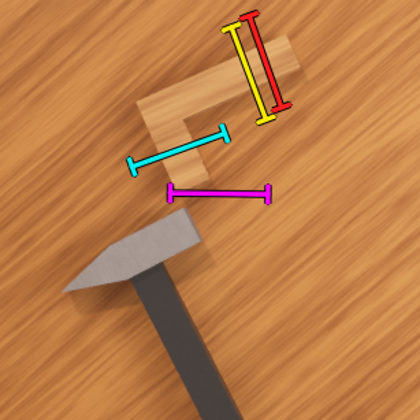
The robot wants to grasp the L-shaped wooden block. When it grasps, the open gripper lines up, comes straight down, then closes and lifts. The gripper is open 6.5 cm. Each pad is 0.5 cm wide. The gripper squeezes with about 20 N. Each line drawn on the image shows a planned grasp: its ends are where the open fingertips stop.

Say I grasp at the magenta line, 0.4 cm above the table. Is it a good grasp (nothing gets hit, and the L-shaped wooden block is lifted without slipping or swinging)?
No.
